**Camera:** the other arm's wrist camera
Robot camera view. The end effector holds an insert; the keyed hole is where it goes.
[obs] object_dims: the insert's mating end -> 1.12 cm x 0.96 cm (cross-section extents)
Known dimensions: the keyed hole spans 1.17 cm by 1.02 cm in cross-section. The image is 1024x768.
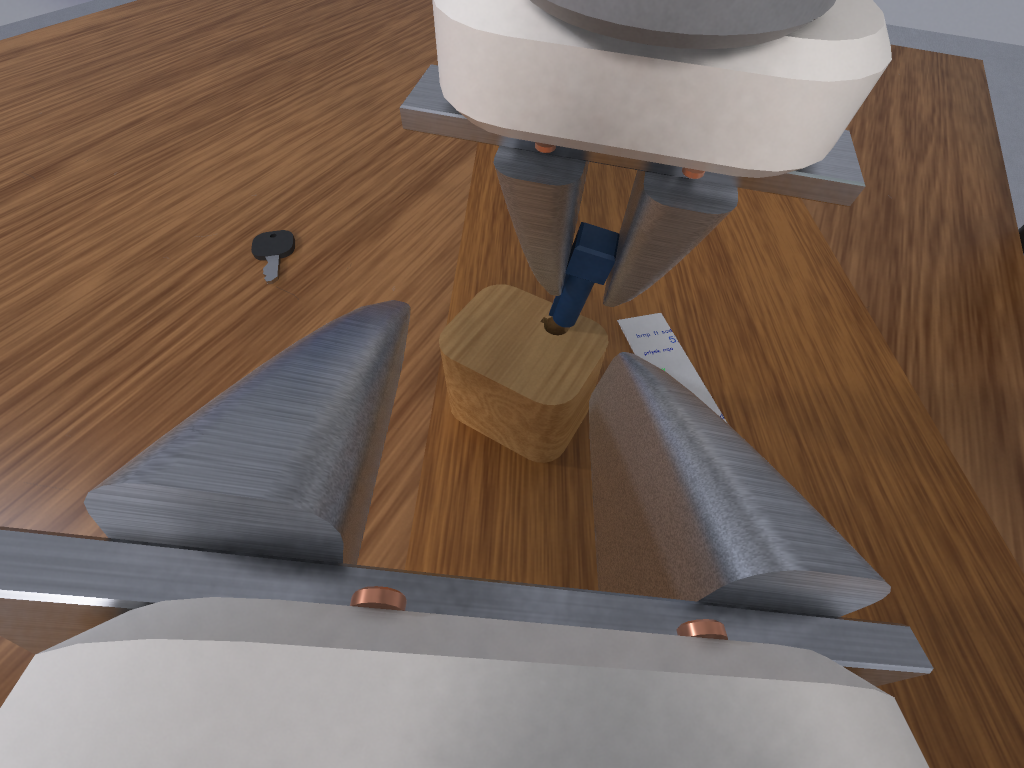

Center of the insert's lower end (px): (564, 317)
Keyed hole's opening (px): (556, 325)
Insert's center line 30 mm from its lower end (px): (589, 261)
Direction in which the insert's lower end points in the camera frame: [-0.17, 0.50, 0.85]
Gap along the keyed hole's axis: 2.0 mm
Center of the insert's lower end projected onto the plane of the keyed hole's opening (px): (563, 321)
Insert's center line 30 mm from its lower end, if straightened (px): (574, 255)

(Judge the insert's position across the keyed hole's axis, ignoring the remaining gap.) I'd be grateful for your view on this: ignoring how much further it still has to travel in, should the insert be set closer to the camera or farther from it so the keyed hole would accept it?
closer

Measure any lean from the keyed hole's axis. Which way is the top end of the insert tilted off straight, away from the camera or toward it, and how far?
Toward the camera, 3 degrees

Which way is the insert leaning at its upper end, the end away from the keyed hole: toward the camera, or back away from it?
Toward the camera

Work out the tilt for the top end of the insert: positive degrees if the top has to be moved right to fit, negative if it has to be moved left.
-10°

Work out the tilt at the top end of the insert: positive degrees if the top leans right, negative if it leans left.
+10°

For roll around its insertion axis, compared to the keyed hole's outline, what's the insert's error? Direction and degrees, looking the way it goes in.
Counterclockwise 18°

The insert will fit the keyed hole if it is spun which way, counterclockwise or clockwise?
clockwise
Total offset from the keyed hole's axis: 3.9 mm
